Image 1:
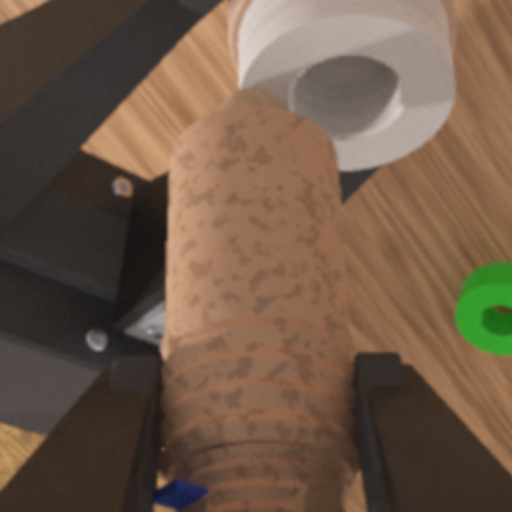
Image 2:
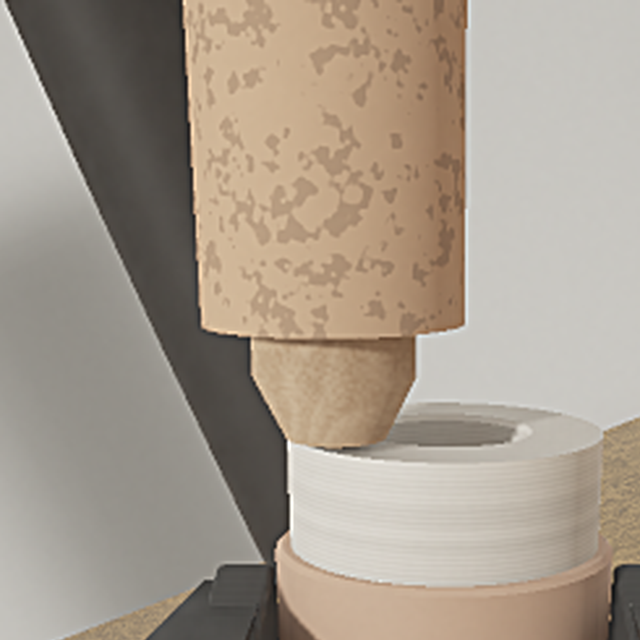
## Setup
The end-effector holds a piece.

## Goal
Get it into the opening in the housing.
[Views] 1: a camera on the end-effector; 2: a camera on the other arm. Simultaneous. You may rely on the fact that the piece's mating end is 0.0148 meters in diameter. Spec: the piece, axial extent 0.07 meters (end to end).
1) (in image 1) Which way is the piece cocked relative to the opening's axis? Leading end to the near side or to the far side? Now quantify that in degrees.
far side, 1°
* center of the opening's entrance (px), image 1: (346, 99)
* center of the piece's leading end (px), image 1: (253, 110)
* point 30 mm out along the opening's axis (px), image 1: (359, 272)
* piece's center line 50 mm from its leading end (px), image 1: (258, 418)
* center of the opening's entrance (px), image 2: (445, 429)
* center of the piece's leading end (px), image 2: (336, 437)
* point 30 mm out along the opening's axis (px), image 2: (449, 102)
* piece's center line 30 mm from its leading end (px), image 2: (328, 85)
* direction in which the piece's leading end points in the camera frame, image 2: [0.00, 0.95, 0.32]
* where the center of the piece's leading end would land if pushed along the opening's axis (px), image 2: (337, 447)
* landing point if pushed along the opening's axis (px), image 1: (253, 106)
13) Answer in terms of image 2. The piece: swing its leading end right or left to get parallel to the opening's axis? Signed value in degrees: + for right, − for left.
0
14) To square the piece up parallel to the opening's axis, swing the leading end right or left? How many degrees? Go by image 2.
0°
